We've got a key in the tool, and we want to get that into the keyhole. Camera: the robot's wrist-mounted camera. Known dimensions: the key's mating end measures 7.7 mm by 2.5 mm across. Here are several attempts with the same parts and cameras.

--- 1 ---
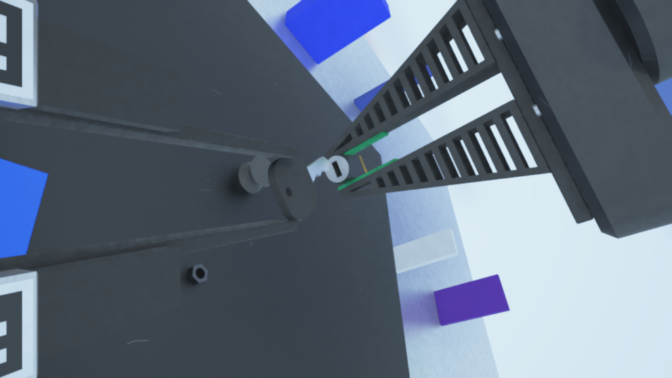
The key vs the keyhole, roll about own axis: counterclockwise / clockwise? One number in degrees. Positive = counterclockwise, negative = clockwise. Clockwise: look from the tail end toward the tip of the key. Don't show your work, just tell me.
-8.7
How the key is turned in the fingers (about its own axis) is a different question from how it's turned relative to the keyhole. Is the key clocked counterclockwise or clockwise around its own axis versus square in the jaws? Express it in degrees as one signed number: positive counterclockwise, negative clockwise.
+15.9
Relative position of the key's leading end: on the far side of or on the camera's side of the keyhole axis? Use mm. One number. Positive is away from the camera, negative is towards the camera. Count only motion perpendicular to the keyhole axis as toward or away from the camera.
+3
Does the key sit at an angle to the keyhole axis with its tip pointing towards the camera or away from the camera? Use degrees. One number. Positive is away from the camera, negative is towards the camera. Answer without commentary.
+7.6
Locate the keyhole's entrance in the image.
(336, 169)
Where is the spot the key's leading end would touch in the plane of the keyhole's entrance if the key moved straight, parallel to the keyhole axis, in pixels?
(332, 162)
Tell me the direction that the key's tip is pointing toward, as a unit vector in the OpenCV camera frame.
[0.35, -0.34, 0.88]

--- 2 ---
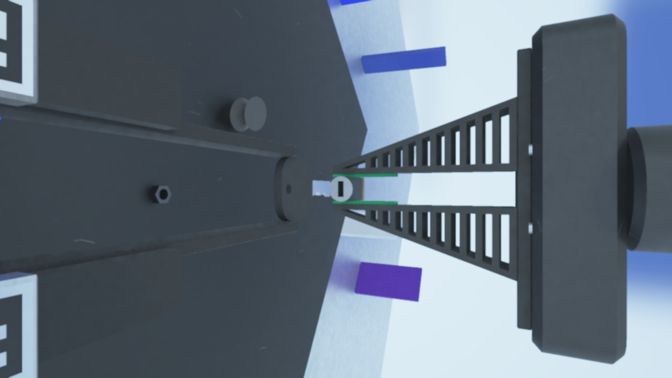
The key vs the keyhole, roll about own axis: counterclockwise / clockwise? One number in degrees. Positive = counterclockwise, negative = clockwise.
0.0
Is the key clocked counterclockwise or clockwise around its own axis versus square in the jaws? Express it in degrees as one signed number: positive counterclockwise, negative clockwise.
0.0
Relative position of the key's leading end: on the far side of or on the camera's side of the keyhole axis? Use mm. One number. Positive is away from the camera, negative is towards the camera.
0
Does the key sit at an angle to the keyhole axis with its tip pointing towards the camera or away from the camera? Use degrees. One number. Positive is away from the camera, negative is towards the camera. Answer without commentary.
0.0
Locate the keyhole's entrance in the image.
(340, 189)
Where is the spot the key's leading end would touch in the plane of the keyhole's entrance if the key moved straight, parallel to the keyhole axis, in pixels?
(340, 189)
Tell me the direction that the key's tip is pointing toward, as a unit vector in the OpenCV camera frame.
[0.39, 0.00, 0.92]

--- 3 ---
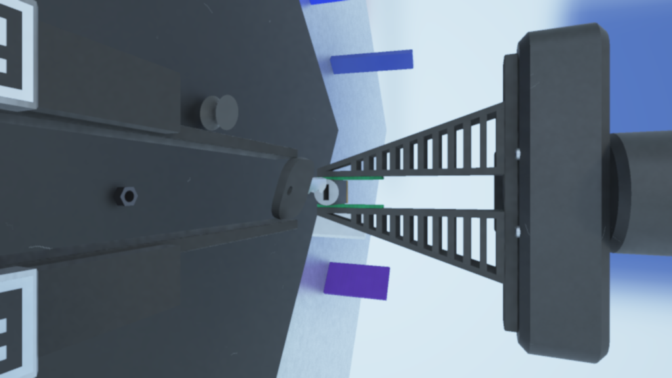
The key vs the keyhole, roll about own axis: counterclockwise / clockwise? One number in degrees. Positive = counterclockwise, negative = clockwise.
-18.7
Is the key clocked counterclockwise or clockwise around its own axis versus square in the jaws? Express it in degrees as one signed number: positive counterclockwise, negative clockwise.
-18.7
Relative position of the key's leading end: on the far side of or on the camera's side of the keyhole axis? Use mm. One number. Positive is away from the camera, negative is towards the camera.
-1
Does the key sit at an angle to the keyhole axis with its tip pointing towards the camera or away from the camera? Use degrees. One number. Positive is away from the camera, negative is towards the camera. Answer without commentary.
0.0
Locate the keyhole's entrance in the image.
(326, 192)
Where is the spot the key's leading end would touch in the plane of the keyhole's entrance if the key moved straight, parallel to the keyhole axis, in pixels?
(327, 185)
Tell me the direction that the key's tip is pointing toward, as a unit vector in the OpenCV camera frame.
[0.31, -0.05, 0.95]

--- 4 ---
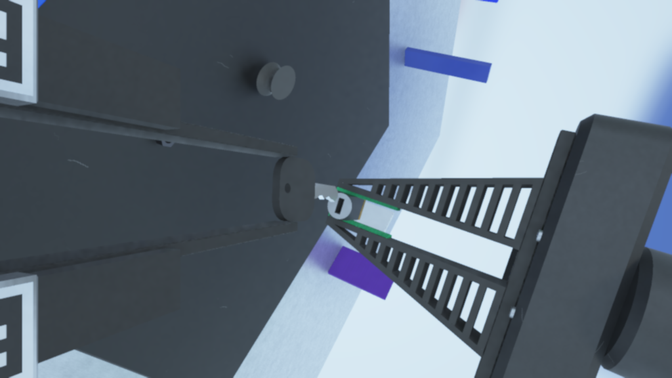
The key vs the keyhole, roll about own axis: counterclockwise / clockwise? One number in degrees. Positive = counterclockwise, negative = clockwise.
+17.4
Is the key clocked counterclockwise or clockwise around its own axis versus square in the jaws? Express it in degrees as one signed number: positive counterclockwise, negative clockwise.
+0.3
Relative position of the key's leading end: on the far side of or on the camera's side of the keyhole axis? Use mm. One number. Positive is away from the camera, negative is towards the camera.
-1
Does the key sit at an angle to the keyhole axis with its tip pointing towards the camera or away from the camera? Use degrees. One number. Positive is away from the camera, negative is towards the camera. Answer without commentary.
-5.0
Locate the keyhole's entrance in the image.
(339, 206)
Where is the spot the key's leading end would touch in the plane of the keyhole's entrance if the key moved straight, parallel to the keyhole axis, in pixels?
(342, 195)
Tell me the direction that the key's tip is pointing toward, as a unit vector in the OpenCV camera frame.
[0.46, 0.07, 0.88]

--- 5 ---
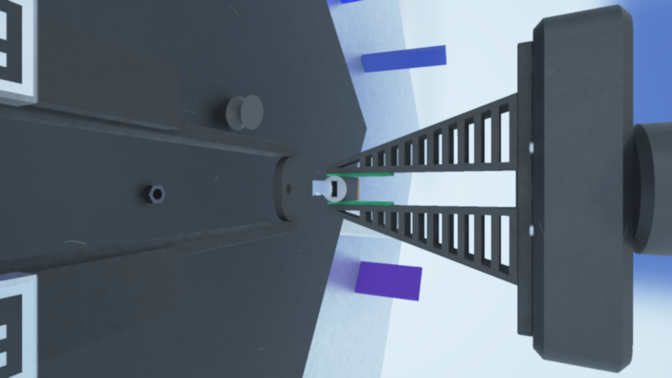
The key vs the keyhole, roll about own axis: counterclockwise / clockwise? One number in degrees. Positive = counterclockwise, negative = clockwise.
0.0
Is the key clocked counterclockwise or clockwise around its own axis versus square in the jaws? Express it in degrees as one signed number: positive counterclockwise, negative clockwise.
0.0
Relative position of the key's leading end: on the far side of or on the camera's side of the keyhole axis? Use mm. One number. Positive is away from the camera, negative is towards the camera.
0
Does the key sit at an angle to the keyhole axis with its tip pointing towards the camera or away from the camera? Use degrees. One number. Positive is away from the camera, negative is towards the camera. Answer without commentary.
+0.1
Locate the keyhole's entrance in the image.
(334, 188)
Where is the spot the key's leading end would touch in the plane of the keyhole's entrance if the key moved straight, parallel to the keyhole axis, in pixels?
(334, 188)
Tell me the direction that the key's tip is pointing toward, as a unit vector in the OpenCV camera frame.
[0.39, 0.00, 0.92]

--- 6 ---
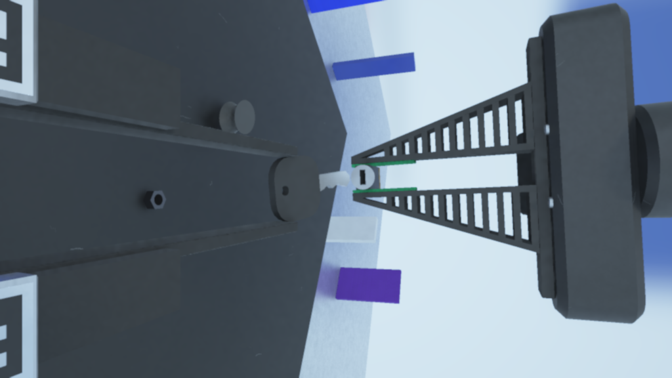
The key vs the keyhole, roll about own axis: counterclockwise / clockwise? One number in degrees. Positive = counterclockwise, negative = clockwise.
-2.6
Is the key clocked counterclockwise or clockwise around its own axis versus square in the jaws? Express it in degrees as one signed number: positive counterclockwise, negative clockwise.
-1.3
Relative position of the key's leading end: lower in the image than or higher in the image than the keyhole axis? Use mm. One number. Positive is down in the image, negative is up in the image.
+1
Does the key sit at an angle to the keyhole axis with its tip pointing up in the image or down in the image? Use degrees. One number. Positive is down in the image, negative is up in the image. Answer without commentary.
-7.9
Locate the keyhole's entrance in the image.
(362, 177)
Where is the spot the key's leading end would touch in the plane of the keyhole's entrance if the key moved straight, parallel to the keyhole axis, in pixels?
(362, 179)
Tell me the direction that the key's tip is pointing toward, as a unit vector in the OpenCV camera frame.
[0.62, -0.14, 0.78]

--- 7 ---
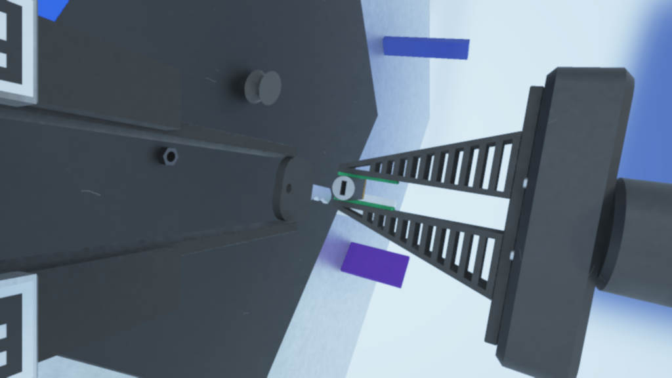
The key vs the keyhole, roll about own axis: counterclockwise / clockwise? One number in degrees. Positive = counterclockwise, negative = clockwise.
+2.9
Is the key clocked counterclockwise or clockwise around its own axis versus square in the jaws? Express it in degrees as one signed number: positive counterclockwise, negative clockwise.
-6.4
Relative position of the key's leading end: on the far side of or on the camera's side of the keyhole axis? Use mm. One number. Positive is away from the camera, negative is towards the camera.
-2
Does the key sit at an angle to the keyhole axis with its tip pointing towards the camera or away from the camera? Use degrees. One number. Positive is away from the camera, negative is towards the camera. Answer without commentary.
+0.8
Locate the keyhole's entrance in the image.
(343, 188)
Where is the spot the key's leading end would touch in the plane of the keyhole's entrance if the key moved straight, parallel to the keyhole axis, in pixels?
(347, 195)
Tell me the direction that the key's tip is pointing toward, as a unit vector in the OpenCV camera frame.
[0.38, 0.09, 0.92]

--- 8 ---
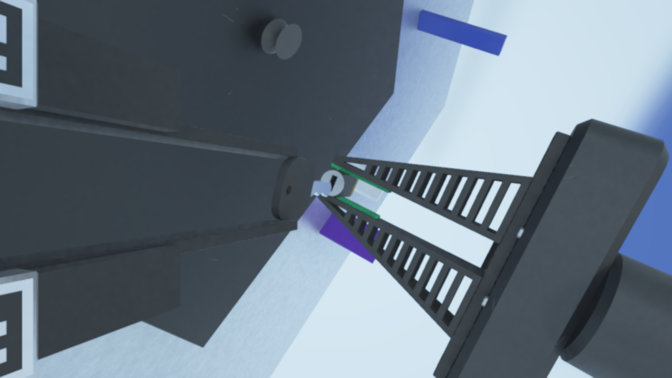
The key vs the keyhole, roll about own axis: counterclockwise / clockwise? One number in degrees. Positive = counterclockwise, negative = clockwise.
+10.4
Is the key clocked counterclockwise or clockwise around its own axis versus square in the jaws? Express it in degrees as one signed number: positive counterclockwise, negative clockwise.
-14.1
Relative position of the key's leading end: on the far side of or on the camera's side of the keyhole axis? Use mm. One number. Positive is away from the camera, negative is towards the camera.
-2
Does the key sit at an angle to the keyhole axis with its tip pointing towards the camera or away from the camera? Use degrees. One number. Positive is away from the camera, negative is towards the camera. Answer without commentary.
0.0
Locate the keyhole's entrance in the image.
(332, 183)
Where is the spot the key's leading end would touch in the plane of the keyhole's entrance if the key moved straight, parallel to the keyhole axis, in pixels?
(336, 189)
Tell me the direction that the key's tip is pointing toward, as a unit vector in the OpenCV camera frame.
[0.38, 0.00, 0.93]
